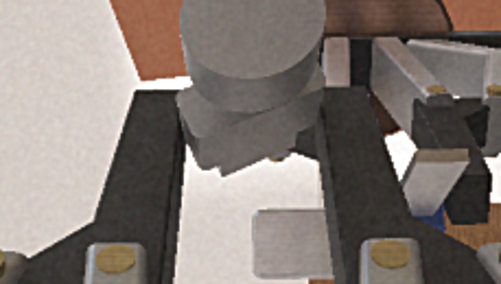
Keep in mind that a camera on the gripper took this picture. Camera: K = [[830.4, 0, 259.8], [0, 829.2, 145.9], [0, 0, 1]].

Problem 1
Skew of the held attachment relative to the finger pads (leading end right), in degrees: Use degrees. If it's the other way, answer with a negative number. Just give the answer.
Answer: -1

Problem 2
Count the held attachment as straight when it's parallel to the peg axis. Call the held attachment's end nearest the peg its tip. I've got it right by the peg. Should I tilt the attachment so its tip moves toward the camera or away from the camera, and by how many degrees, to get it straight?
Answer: Tip toward the camera, 2°

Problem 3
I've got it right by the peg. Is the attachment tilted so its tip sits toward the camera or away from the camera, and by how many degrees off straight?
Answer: Tip away from the camera, 2°

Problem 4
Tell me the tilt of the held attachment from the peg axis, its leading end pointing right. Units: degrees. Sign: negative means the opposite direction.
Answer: -2

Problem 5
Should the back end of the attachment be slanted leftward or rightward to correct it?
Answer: It should be slanted leftward.

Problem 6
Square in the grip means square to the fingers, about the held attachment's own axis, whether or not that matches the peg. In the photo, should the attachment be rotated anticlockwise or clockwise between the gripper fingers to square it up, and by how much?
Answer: It should be rotated 24° clockwise between the fingers.

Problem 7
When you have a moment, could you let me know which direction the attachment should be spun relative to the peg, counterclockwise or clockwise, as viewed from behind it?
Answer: Clockwise

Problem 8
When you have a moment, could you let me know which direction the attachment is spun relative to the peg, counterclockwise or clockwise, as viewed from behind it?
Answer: Counterclockwise
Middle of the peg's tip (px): (441, 155)
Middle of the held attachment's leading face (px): (250, 144)
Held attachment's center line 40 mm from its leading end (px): (252, 41)
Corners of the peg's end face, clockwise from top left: (414, 149), (467, 148), (469, 161), (416, 162)
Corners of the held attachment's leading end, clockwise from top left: (204, 142), (278, 111), (296, 146), (221, 178)
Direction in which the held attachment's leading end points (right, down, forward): [-0.02, 0.33, 0.94]
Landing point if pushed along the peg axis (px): (250, 151)
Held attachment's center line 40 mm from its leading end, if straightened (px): (247, 30)
